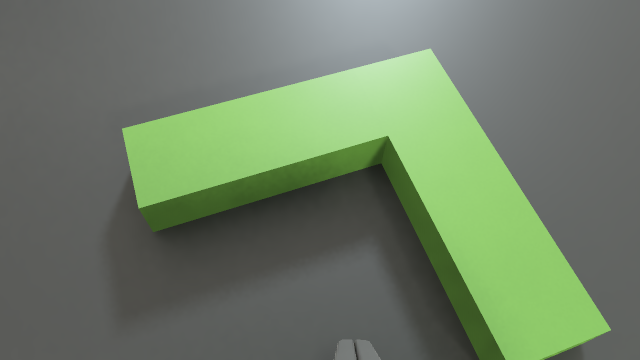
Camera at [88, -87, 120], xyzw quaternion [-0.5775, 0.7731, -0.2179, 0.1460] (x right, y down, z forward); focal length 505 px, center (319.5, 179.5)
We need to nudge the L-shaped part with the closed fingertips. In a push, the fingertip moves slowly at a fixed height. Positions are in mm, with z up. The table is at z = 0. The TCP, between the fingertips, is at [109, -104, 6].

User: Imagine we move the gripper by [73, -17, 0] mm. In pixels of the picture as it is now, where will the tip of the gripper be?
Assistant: [327, 86]

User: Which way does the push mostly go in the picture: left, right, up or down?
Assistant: up

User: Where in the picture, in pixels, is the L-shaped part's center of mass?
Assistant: [369, 173]

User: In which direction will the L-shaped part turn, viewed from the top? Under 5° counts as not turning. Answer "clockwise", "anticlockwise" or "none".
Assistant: clockwise
